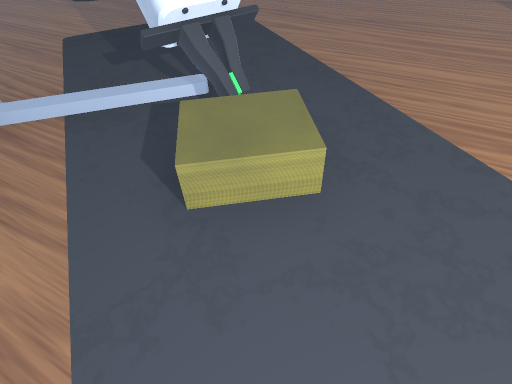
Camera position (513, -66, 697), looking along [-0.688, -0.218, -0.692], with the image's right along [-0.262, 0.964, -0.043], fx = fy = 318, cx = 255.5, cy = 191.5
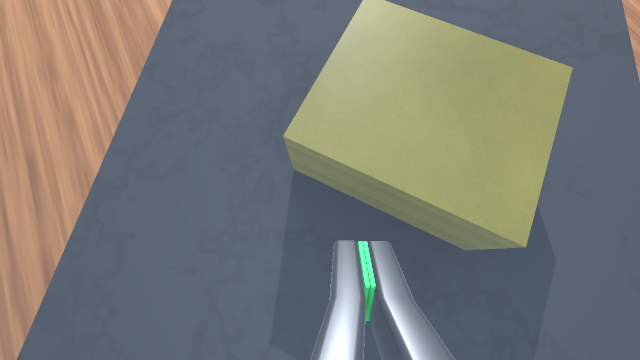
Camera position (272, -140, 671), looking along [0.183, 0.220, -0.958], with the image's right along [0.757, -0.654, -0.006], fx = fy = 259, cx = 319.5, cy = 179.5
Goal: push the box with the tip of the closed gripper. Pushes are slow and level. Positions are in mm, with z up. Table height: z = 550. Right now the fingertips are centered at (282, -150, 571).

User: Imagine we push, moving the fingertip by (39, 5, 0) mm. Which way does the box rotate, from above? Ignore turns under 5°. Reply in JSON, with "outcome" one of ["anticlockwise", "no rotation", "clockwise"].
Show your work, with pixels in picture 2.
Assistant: The push goes from (360, 258) to (422, 181).
In picture 2, it goes mostly up.
The center of mass is at (416, 124). Projected to the push's height, it's at (419, 120).
The push's line passes right of the center of mass.
Pushing up, right of the center of mass, turns it counterclockwise.
Answer: {"outcome": "anticlockwise"}

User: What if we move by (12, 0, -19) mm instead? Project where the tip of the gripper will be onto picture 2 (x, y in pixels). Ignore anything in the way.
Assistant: (374, 239)
